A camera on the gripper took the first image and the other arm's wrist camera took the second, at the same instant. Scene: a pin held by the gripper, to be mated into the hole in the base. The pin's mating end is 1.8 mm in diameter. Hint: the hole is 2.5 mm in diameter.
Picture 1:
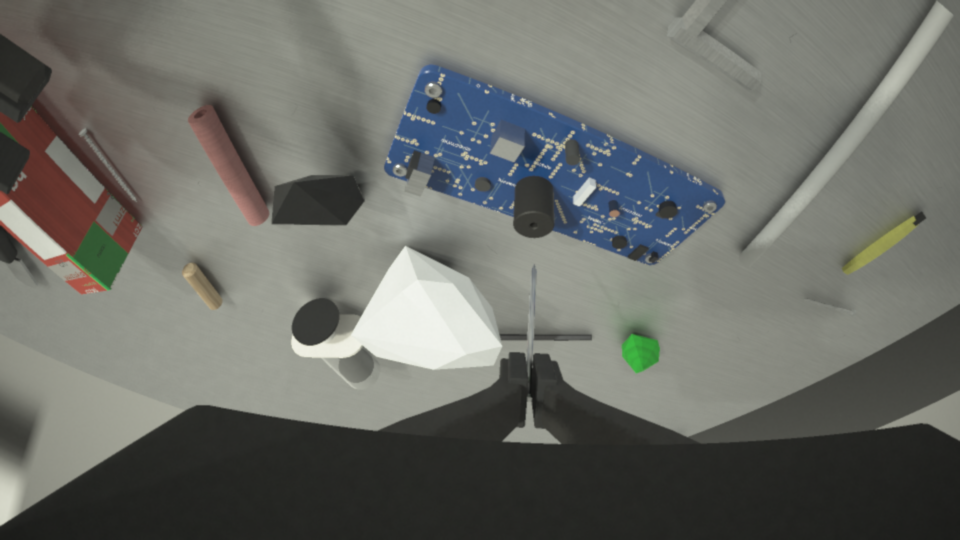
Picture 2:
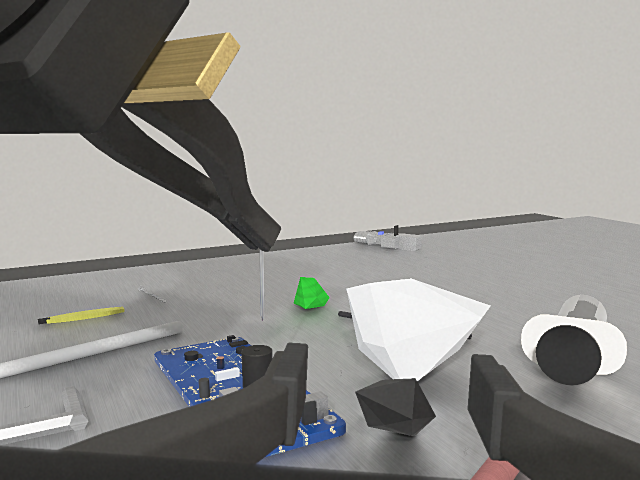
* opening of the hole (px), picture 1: (533, 226)
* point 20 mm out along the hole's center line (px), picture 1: (532, 277)
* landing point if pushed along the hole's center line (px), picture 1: (534, 235)
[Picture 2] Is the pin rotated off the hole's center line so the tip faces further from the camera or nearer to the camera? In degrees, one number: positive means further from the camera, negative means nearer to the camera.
0.4
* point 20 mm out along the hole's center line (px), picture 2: (255, 304)
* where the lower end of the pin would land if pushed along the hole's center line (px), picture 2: (263, 346)
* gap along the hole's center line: 11.5 mm
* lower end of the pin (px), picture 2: (262, 321)
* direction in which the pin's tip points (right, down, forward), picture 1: [0.10, -0.82, 0.57]
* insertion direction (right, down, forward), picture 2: [0.02, 0.98, 0.19]
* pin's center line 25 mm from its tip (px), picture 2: (261, 264)
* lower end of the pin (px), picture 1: (534, 264)
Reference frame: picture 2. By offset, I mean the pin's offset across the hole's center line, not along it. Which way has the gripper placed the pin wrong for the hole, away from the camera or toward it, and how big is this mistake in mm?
Away from the camera, 3.9 mm.
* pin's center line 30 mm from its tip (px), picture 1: (529, 351)
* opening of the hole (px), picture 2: (256, 349)
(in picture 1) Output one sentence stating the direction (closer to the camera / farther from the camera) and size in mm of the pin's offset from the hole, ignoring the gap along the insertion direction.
The pin is 4.8 mm farther from the camera.
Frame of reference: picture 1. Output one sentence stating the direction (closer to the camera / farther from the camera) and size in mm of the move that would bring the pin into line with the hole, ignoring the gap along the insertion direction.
Move it 4.8 mm closer to the camera.
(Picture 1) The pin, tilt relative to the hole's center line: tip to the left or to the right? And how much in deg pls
right, 1.2°
